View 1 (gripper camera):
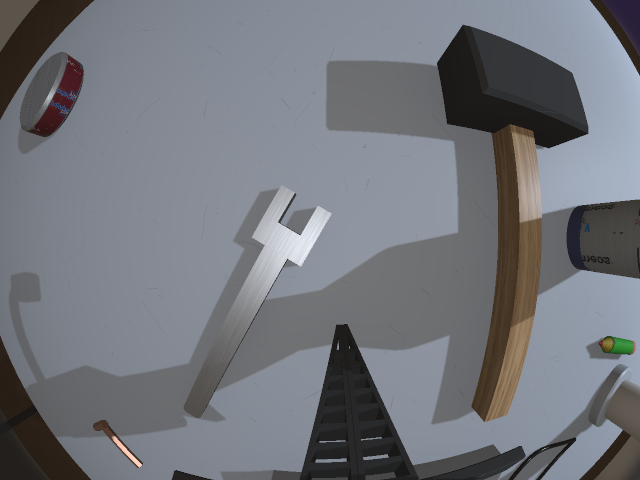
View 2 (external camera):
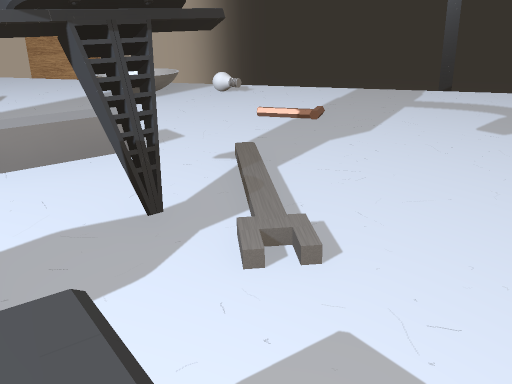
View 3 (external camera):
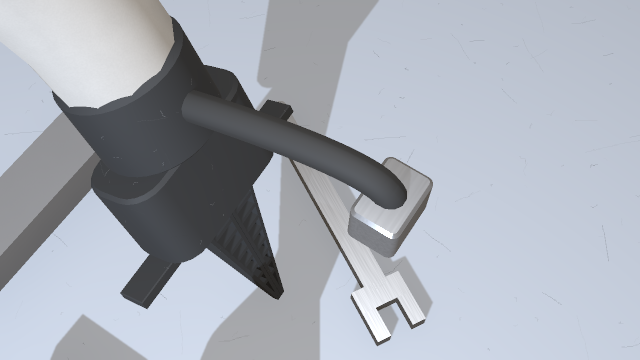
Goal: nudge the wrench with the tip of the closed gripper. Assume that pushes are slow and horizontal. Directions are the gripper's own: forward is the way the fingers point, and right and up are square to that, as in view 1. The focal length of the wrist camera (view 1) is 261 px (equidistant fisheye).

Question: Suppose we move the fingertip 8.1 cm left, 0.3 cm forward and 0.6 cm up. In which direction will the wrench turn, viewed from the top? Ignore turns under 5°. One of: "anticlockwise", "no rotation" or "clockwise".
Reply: no rotation

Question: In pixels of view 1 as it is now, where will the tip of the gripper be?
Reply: (205, 314)

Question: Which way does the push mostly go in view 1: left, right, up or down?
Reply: left

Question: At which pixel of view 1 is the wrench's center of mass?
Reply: (241, 316)
